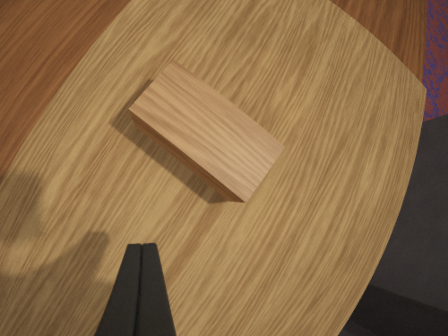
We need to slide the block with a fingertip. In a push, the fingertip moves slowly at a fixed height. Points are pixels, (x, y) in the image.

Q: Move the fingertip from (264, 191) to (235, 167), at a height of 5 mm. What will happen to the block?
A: It slides along with almost no turn.
